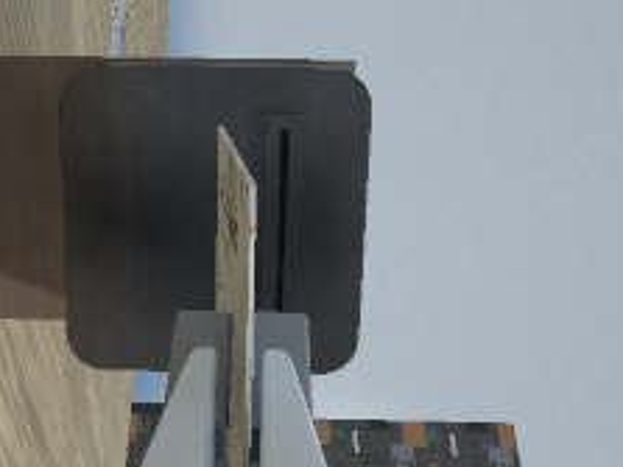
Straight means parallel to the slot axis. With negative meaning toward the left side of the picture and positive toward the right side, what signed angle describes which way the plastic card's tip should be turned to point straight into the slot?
+4°
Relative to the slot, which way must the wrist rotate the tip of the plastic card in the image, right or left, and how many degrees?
Right, 4 degrees
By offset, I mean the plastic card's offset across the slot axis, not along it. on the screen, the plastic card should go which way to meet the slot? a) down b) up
a
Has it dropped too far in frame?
No
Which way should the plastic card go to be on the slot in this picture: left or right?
right
